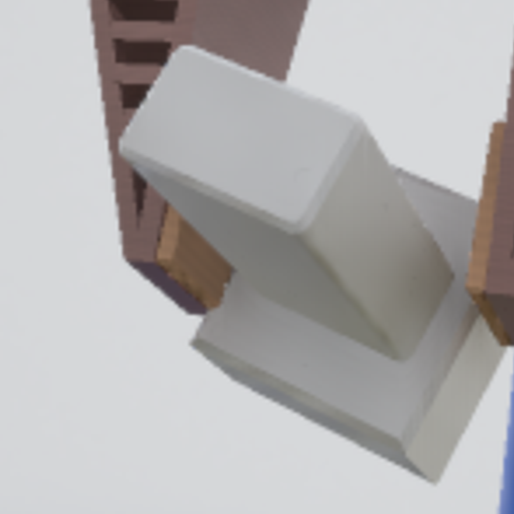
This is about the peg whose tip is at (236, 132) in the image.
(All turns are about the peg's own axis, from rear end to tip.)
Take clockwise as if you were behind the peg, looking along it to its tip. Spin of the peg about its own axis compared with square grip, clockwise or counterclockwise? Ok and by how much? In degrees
counterclockwise, 19°

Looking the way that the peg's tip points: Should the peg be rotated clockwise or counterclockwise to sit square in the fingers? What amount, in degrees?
clockwise, 19°
